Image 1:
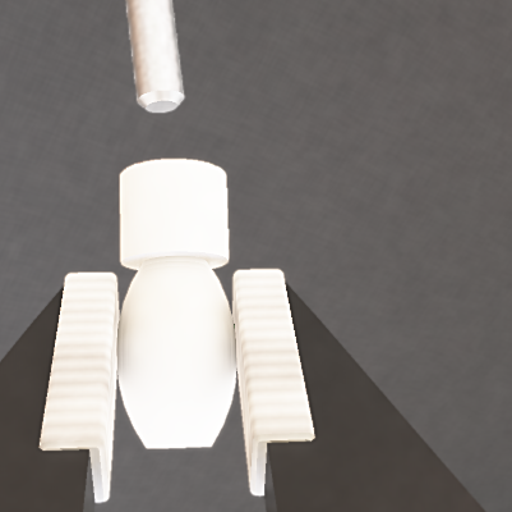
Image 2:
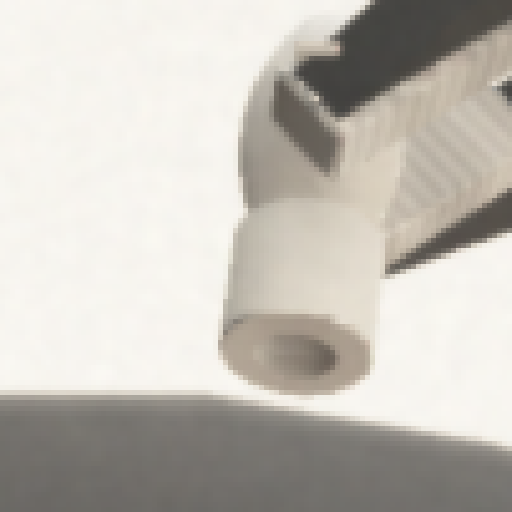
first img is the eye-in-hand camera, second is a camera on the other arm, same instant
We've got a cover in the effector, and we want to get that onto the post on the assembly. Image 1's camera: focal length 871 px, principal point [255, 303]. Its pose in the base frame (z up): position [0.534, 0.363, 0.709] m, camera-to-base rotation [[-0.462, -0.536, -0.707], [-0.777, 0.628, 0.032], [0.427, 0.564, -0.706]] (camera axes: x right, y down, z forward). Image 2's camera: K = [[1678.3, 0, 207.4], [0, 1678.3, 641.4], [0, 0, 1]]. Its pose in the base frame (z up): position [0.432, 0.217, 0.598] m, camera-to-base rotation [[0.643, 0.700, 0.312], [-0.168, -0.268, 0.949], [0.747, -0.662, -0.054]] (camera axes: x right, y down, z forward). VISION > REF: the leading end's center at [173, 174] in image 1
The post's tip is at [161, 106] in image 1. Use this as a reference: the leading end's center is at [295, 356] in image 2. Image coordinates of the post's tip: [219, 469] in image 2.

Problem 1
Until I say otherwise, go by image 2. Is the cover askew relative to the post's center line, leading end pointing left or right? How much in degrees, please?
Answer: 0 deg
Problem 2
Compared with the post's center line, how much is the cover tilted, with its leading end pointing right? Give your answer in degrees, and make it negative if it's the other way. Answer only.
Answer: 0
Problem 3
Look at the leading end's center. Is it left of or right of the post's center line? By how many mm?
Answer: Right, 5.3 mm
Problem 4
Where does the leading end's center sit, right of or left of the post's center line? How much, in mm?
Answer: Right, 5.3 mm
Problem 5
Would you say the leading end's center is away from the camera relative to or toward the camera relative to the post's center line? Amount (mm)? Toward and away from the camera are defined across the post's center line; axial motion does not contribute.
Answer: Toward, 0.2 mm
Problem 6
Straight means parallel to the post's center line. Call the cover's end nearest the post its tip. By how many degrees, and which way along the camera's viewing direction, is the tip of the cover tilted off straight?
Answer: 5° toward the camera
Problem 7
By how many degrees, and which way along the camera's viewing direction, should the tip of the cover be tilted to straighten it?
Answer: 5° away from the camera
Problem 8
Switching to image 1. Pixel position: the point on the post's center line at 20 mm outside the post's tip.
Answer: [178, 245]
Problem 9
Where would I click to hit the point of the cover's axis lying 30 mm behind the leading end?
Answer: [178, 402]
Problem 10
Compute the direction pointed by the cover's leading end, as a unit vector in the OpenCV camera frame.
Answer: [-0.04, -0.99, 0.15]
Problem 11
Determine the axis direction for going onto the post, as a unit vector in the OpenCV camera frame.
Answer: [-0.13, -0.98, 0.14]
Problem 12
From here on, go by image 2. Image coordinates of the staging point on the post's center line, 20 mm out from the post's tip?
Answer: [248, 267]
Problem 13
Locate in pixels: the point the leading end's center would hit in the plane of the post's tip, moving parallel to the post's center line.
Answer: [280, 477]
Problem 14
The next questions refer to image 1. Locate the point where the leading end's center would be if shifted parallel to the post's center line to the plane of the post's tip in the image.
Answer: [163, 91]
